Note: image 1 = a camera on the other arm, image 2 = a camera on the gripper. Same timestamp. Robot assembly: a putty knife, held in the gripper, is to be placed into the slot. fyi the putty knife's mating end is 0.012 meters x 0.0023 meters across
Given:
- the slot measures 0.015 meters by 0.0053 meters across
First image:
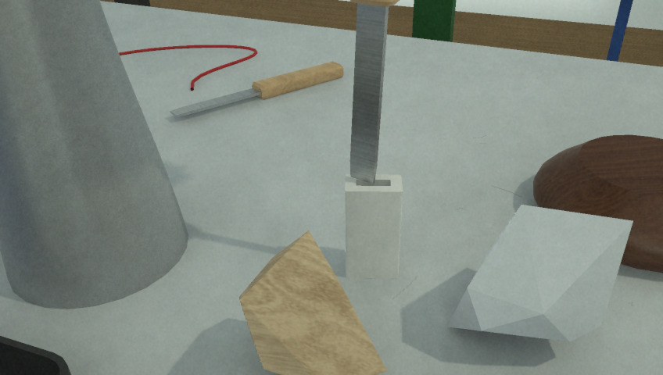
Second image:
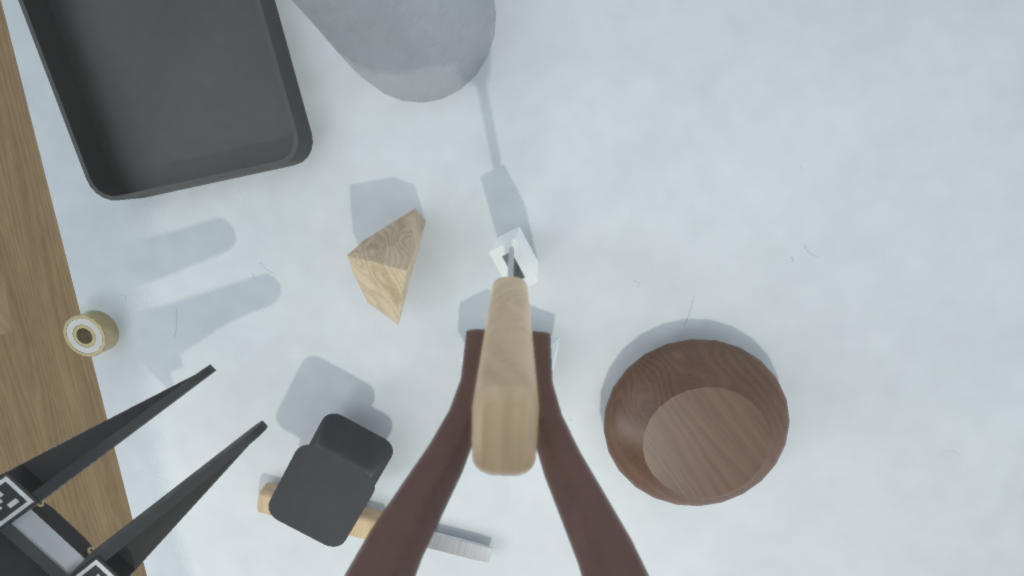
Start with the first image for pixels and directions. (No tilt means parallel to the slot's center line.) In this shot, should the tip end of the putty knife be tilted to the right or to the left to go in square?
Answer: It should be tilted to the right.
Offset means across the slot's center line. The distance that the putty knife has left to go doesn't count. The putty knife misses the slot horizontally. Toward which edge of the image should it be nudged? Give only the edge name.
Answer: right
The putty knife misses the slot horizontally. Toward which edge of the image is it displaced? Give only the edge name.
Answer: left
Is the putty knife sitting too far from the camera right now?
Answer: Yes
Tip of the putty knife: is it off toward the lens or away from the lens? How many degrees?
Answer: Toward the lens, 2°
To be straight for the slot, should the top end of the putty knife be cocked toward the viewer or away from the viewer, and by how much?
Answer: Toward the viewer, 2°
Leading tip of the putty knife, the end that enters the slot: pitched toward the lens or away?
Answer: Toward the lens
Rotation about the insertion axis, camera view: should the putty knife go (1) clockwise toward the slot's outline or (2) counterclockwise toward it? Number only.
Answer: 2
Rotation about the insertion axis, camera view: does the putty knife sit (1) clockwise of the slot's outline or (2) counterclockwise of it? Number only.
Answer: 1
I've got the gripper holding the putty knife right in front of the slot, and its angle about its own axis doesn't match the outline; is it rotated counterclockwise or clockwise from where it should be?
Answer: It's rotated 30° clockwise from where it should be.
